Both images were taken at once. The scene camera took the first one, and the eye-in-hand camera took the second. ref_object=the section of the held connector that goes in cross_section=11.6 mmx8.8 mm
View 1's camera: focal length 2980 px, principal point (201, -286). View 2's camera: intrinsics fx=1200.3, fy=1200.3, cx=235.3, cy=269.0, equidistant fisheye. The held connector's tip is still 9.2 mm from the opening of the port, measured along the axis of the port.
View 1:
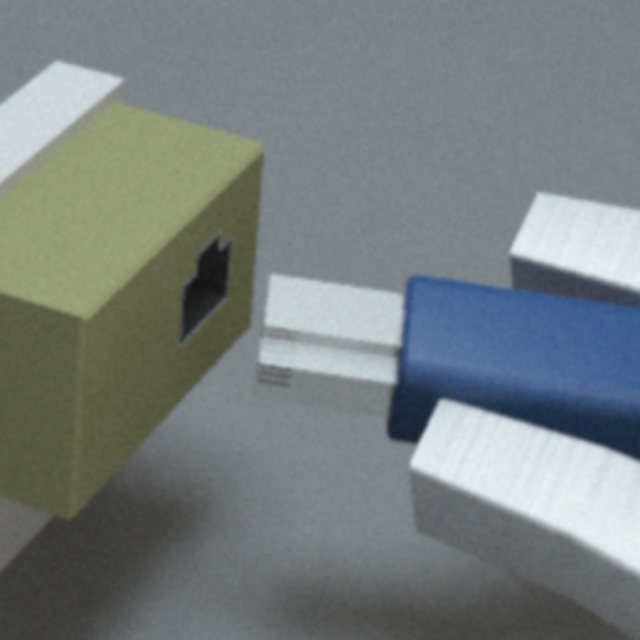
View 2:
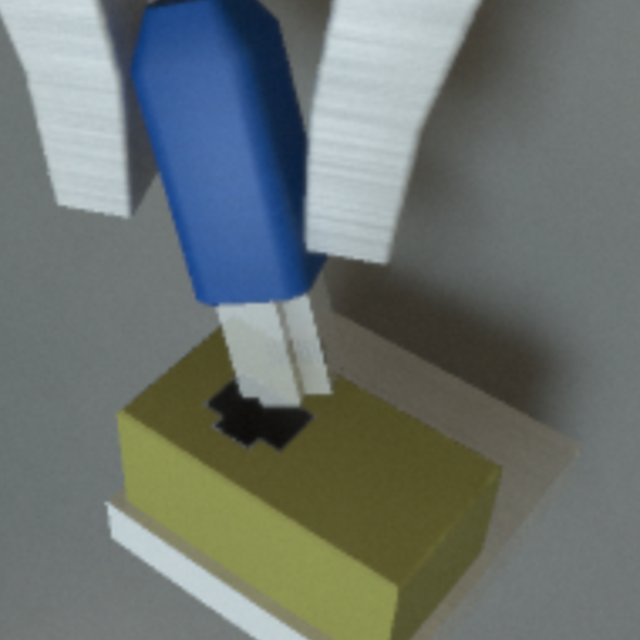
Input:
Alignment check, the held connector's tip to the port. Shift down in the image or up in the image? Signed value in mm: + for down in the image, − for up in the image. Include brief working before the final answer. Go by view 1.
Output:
Tip at (260, 335), port at (205, 291)
Gap along the axis ≈ 9.2 mm
Pushed straight in, it lands at (184, 312)
Its miss has a component of 26.2 px down in the image
Scale that way ≈ 9.19 px/mm
Offset = 26.2 / 9.19 = 2.9 mm
=> -2.9
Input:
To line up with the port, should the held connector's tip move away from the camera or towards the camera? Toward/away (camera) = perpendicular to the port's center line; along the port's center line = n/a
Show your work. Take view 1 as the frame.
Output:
View 1: tip at (260, 335), port at (205, 291)
View 2: tip at (293, 381), port at (259, 410)
Let g be the gap along the axis, d the offset away from view 1's camera, and s the offset downward in view 1
s ≈ 2.9 mm
In view 1 it looks 7.1 mm out along the axis: 0.94 g + 0.34 d = 7.1
In view 2 it looks 3.6 mm out along the axis: 0.66 g + 0.71 d + 0.25 s = 3.6
Solving: g = 9.2 mm, d = -4.5 mm
=> away
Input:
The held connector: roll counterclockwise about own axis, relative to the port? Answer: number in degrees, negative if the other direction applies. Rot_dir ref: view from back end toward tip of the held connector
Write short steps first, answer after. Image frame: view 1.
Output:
Across its tip, its midline runs from (254, 380) to (266, 291)
Matched to the port, that would run from (257, 364) to (263, 307)
So it's rolled about 23° counterclockwise
=> +23
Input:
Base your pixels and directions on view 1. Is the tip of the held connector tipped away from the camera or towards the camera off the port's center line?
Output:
towards
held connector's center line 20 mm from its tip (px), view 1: (442, 363)
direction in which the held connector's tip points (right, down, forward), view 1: [-0.99, -0.14, 0.03]
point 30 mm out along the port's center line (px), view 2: (261, 235)
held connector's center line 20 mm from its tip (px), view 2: (256, 237)
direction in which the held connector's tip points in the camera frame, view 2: [0.24, 0.88, 0.41]
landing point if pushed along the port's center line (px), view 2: (291, 430)
